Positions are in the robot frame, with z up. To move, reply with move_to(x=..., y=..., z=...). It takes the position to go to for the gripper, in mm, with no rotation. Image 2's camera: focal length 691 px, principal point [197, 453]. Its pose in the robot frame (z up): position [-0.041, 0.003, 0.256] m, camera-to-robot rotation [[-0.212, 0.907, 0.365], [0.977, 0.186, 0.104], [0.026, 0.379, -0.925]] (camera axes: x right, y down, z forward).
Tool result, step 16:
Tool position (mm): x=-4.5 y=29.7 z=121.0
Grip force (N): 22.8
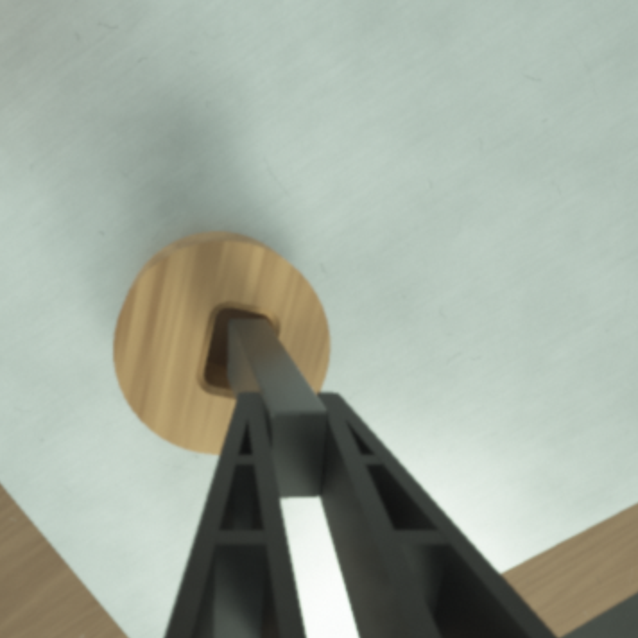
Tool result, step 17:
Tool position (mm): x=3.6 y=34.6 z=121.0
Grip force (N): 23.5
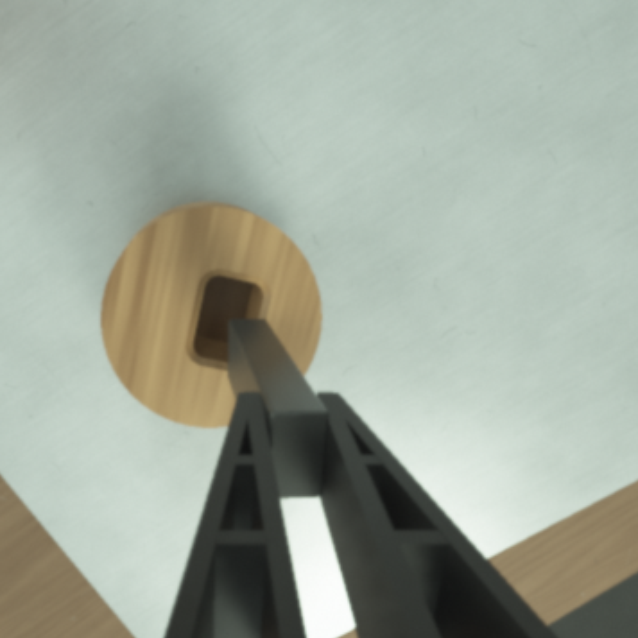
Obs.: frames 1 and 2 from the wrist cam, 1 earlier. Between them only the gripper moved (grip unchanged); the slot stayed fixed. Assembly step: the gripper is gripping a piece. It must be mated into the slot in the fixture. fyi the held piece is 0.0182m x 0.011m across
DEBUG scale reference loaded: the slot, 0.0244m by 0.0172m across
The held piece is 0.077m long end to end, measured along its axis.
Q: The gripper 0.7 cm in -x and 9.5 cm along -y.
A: move_to(x=-3.4, y=-60.4, z=121.0)

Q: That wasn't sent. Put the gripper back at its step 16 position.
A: move_to(x=-4.5, y=29.7, z=121.0)
